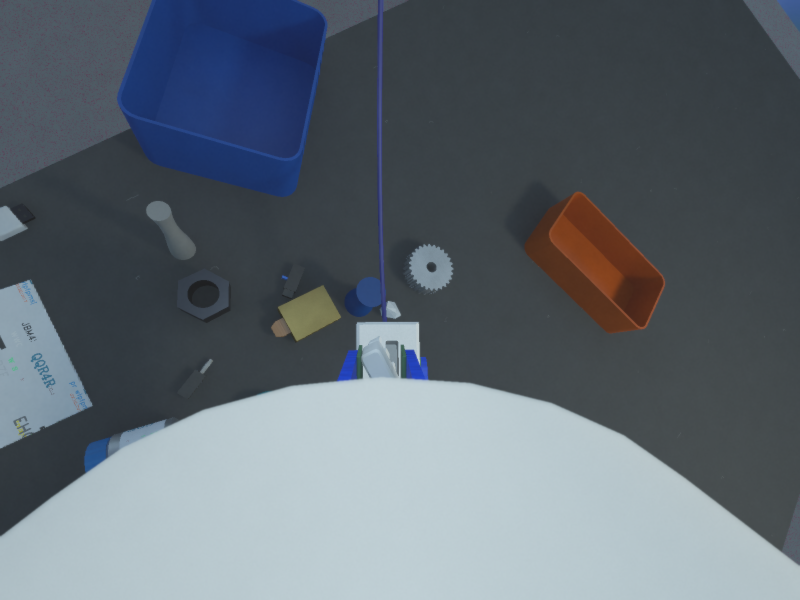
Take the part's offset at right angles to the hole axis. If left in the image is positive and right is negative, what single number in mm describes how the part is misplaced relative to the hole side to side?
+5 mm
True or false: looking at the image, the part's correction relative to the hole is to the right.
True
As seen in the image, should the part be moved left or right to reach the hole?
Right
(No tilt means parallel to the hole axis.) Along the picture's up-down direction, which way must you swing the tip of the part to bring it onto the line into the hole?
Downward
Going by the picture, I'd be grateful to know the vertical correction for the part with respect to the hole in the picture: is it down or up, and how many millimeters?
Down, 3 mm
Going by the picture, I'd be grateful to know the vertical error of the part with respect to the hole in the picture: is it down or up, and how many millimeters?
Up, 3 mm
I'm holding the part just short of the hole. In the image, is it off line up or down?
up
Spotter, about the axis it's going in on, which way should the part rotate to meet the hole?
Clockwise
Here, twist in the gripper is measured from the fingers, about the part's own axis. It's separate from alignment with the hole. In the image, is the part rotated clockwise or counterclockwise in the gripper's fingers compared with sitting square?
counterclockwise
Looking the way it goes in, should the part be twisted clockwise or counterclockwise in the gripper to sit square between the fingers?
It should be twisted clockwise in the gripper.
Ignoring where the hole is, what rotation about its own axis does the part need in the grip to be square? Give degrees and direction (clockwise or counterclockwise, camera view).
27° clockwise
